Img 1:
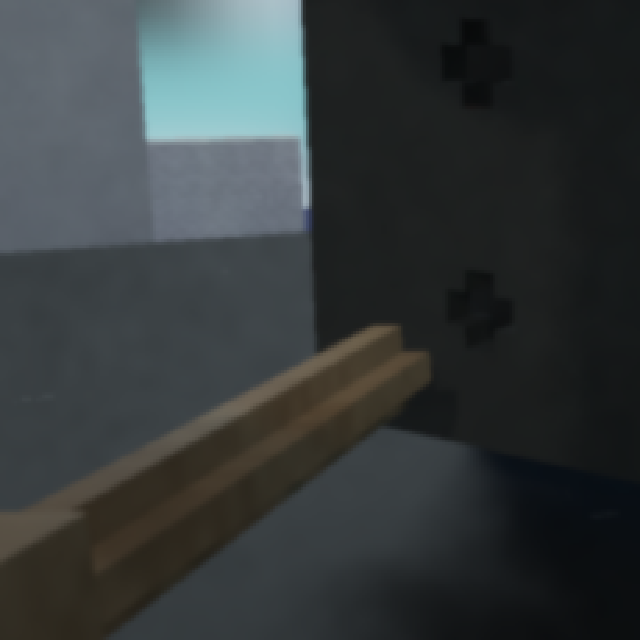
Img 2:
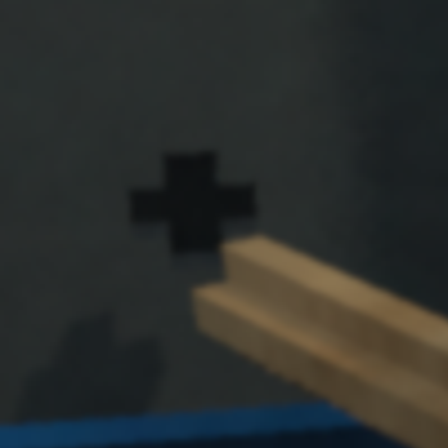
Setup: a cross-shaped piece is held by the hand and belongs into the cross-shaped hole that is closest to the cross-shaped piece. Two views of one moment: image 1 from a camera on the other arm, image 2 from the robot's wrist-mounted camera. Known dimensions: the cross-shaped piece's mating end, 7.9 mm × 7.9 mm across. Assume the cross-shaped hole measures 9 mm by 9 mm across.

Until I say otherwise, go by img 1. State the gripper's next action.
Tilt the cross-shaped piece's rear end 5° toward the top of the picture and 20° away from the viewer, pivoting on its tip. Turn it 5° clockwise, as seen from its rear end. Shift the cross-shaped piece 0.2 cm toward the top of the picture and 0.2 cm away from the viewer. Then slide it straight in.

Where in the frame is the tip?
[391, 365]

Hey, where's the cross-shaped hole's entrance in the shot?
[479, 311]

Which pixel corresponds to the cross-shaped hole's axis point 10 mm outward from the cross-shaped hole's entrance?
[420, 329]

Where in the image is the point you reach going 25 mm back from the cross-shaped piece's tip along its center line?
[275, 440]

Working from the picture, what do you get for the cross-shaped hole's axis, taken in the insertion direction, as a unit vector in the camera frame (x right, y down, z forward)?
[0.49, -0.20, 0.85]

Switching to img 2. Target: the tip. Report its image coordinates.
[248, 295]

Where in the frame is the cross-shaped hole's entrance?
[193, 211]

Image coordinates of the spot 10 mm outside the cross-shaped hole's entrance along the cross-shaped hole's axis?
[197, 246]

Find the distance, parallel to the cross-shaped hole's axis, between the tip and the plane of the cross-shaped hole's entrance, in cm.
1.8 cm

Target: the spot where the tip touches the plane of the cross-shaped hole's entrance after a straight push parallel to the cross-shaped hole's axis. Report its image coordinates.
[238, 226]

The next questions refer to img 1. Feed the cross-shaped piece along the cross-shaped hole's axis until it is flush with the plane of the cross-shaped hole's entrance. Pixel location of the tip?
[502, 327]
